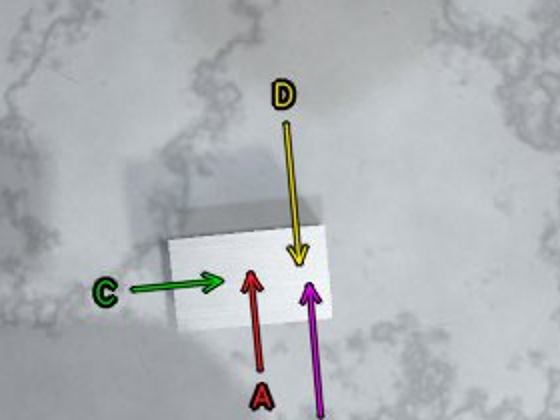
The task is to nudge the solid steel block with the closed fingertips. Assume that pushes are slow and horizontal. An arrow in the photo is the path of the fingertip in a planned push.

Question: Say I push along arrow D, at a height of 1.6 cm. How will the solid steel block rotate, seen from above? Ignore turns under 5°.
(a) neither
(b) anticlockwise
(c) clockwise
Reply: c
